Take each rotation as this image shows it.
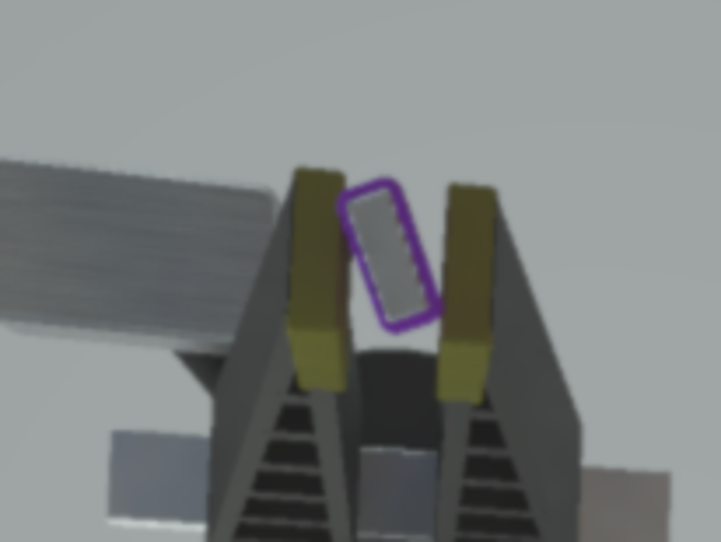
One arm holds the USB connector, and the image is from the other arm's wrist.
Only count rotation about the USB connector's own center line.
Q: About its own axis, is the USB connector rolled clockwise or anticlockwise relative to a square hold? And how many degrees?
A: Anticlockwise, 23 degrees
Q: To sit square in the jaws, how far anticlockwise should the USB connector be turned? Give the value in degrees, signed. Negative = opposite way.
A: -23
